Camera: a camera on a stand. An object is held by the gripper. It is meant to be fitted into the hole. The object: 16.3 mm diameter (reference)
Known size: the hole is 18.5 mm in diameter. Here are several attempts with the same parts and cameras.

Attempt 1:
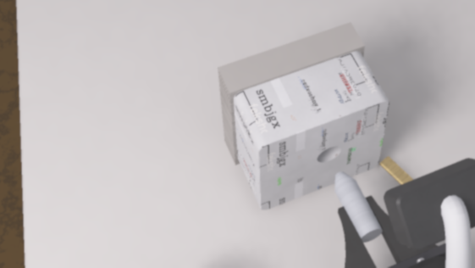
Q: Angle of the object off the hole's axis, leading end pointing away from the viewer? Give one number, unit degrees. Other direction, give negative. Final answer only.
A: 0
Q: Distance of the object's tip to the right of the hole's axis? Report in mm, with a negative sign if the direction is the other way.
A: 0.0
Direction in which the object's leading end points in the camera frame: [-0.40, -0.74, 0.54]

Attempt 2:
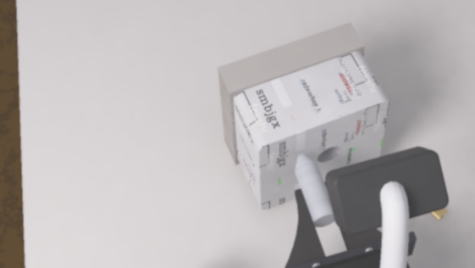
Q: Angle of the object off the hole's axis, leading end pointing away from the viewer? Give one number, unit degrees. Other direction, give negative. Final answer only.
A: 2
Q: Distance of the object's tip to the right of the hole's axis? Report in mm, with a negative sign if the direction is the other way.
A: -17.1
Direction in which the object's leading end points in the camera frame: [-0.30, -0.77, 0.57]

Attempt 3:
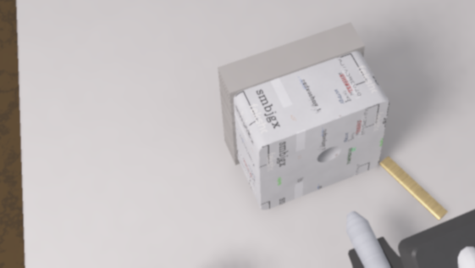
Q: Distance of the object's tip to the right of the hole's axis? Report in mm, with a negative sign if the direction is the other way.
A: -5.1
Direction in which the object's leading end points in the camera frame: [-0.38, -0.75, 0.55]

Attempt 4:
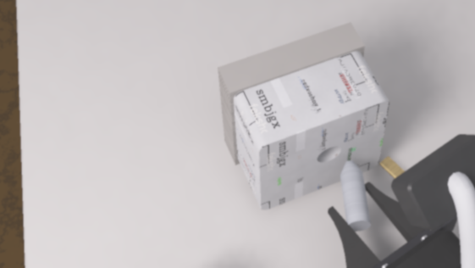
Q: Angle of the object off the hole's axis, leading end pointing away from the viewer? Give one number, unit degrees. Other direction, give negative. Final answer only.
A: 6
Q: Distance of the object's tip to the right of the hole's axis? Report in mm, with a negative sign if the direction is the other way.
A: 10.1
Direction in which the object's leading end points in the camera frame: [-0.10, -0.79, 0.60]

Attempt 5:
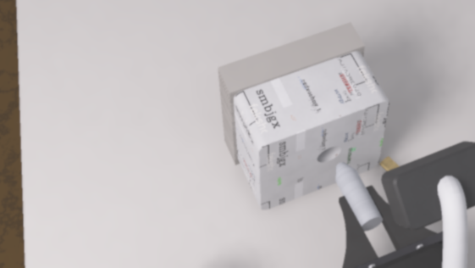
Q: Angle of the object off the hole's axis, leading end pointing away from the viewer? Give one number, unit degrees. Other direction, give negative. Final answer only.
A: 2
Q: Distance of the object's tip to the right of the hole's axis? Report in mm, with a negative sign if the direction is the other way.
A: 3.6
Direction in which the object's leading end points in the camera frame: [-0.40, -0.72, 0.57]

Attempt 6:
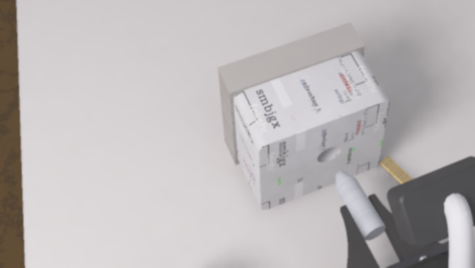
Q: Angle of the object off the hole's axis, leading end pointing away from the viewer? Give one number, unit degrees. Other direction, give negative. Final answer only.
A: -1
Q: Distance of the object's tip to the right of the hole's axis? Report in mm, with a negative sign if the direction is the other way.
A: 0.2
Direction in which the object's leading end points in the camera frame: [-0.46, -0.72, 0.52]

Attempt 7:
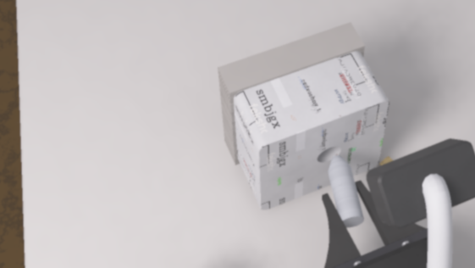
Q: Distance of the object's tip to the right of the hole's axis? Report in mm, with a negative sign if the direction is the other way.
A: 3.6
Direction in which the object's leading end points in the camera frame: [-0.19, -0.79, 0.58]

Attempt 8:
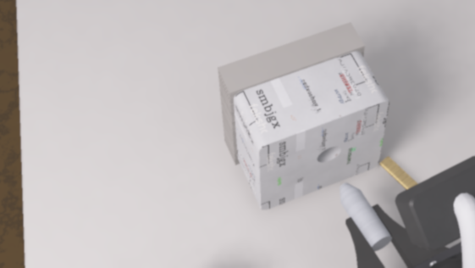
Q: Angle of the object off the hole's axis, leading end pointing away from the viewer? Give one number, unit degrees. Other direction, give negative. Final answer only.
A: 1
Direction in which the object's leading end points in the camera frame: [-0.48, -0.69, 0.55]
